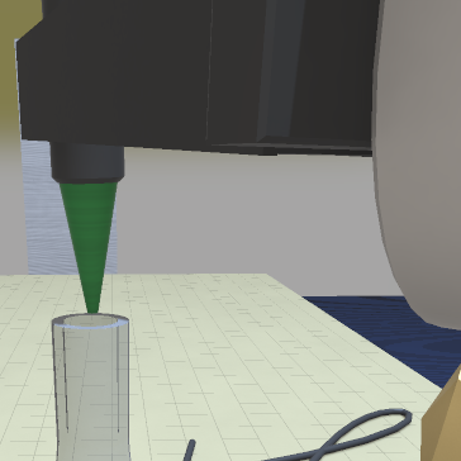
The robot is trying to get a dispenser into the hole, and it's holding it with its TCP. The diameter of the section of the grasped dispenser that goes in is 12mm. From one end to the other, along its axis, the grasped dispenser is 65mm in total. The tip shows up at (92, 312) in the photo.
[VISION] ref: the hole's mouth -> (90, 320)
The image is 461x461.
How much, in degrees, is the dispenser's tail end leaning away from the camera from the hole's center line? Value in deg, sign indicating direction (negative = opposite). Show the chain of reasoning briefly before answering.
If it were straight, the dispenser would be seen about 79° from end-on
It's seen about 77° from end-on
Its tail end leans 79 - 77 = 2° closer to the camera, so its tip points farther from the camera
Answer: -2
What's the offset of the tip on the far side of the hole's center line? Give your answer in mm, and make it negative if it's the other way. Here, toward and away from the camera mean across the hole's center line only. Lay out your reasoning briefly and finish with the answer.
Tip at (92, 312), hole at (90, 320)
Gap along the axis ≈ 1.9 mm
Pushed straight in, it lands at (93, 321)
Its miss has a component of 0.5 px closer to the camera
Scale that way ≈ 0.94 px/mm
Offset = 0.5 / 0.94 = 0.5 mm
Answer: -0.5
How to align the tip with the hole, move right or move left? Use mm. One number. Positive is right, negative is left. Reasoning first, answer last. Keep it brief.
Tip at (92, 312), hole at (90, 320)
Gap along the axis ≈ 1.9 mm
Pushed straight in, it lands at (93, 321)
Its miss has a component of 2.7 px right
Scale that way ≈ 4.5 px/mm
Offset = 2.7 / 4.5 = 0.6 mm
Answer: -0.6
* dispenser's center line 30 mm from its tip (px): (87, 162)
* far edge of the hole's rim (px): (90, 315)
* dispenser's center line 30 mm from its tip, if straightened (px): (89, 162)
